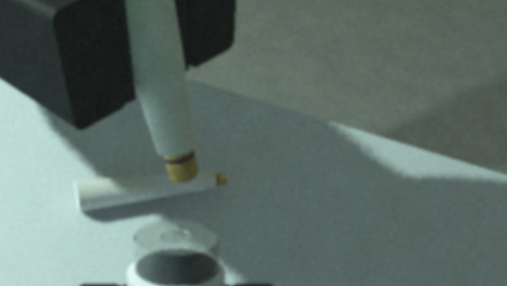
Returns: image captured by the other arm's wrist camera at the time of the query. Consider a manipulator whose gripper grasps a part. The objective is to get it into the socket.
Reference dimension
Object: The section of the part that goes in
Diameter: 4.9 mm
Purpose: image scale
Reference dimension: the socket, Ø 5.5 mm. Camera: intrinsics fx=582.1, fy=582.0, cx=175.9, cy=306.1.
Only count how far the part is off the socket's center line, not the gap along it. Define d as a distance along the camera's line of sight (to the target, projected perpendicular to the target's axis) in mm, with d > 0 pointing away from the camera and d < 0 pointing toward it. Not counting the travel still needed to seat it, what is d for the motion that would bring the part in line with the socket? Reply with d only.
4
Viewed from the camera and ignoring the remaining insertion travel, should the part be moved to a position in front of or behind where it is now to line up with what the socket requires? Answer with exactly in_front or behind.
behind
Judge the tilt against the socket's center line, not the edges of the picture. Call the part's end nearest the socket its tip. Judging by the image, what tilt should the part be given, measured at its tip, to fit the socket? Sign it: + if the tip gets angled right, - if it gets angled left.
-13°
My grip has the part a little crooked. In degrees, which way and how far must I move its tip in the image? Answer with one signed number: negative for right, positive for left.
13°
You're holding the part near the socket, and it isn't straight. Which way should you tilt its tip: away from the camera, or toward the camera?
toward
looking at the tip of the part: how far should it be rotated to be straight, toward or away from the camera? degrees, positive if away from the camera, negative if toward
-10°
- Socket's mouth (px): (176, 236)
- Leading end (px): (184, 175)
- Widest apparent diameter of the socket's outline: 30 px
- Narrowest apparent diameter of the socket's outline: 12 px
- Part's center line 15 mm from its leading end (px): (162, 86)
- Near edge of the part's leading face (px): (185, 182)
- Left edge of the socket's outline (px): (161, 236)
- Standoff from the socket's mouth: 13 mm
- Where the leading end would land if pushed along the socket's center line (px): (183, 245)
